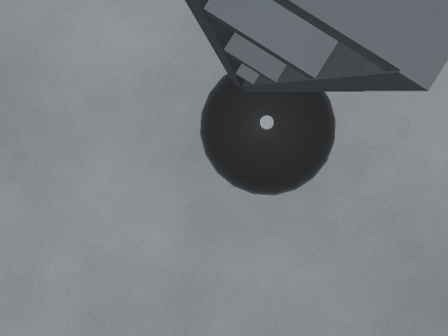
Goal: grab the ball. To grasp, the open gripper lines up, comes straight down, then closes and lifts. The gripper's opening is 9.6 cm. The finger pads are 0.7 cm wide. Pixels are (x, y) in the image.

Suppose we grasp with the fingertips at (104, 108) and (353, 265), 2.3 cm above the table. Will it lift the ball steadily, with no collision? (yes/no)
no
